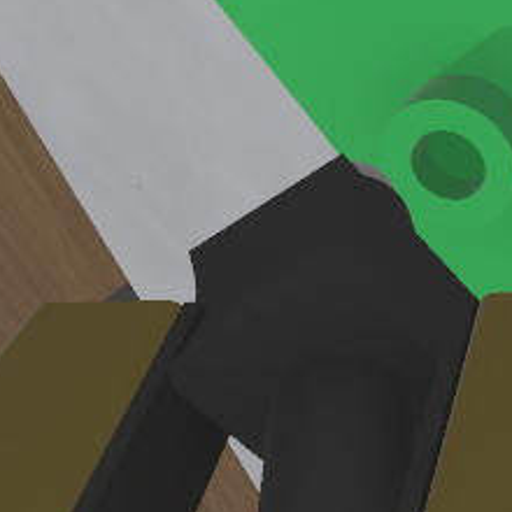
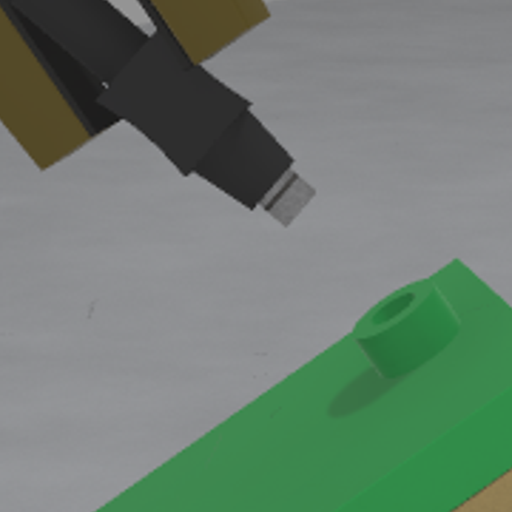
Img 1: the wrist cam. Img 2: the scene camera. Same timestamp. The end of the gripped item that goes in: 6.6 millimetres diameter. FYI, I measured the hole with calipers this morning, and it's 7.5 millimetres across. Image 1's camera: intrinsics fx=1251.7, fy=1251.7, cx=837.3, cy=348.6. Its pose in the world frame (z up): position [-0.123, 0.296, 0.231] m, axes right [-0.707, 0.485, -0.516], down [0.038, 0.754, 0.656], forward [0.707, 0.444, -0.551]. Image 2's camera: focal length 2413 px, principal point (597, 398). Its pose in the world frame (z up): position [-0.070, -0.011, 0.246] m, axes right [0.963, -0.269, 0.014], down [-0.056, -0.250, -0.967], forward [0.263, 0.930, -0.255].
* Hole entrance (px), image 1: (448, 165)
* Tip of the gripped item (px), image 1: (354, 195)
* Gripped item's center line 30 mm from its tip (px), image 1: (343, 410)
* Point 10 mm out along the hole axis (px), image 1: (415, 208)
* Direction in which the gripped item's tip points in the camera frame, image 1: [-0.28, -0.56, 0.78]
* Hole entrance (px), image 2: (392, 308)
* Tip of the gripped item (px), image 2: (301, 209)
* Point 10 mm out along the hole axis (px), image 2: (353, 252)
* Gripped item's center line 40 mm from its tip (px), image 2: (72, 13)
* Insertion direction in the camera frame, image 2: [0.52, 0.78, 0.36]
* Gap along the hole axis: 21 mm
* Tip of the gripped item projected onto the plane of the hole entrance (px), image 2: (384, 328)
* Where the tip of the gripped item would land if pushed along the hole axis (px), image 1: (432, 105)
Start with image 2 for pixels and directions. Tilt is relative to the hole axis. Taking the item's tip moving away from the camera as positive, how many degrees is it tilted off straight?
-12°
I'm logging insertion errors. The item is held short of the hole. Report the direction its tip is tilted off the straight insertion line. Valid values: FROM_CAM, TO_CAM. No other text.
TO_CAM
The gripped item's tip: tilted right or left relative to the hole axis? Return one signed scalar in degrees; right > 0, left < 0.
15
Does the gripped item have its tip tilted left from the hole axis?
No
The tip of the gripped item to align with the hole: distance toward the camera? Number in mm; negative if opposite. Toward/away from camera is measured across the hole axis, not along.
-6
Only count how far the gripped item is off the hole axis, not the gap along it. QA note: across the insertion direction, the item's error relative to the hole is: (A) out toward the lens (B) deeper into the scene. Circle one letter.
A
